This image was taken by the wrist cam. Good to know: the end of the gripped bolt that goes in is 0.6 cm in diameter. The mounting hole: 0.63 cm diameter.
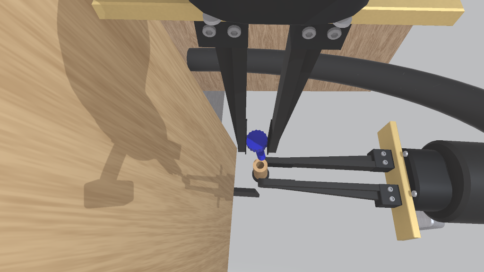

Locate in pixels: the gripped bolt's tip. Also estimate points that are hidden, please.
[261, 157]
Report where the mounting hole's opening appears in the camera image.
[260, 165]
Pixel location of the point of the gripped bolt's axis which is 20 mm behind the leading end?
[258, 147]
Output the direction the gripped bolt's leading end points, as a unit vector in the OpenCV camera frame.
[0.16, 0.41, 0.90]
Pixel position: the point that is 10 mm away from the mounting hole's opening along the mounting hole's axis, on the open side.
[259, 160]
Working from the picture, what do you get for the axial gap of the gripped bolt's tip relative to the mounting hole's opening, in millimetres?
15 mm
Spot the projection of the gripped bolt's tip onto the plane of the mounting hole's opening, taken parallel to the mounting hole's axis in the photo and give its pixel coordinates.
[261, 163]
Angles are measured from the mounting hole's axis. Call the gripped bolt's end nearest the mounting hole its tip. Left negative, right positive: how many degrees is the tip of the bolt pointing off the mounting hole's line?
5.1°
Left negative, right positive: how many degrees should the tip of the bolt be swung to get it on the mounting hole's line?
-5.1°
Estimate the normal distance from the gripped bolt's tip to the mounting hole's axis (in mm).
2 mm
